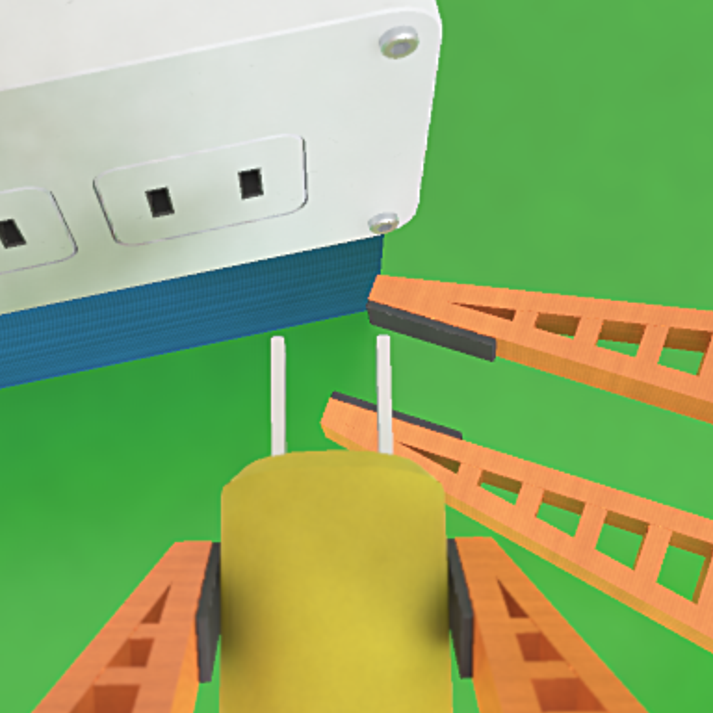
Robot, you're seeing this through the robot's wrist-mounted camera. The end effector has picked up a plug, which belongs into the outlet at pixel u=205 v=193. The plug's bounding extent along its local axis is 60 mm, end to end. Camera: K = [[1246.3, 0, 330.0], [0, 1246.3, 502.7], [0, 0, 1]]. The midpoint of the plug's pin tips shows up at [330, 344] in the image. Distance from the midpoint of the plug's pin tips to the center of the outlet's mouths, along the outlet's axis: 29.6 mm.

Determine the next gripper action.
Swing the plug's tail end 12° right, pivoting on its tip. Move the plug 11.4 mm left and 11.7 mm to the far side. Then push it straight in.
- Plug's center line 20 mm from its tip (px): [332, 501]
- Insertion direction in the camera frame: [-0.22, -0.95, 0.23]
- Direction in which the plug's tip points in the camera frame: [-0.01, -0.97, 0.25]
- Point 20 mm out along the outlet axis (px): [235, 327]
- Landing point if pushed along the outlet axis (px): [279, 131]
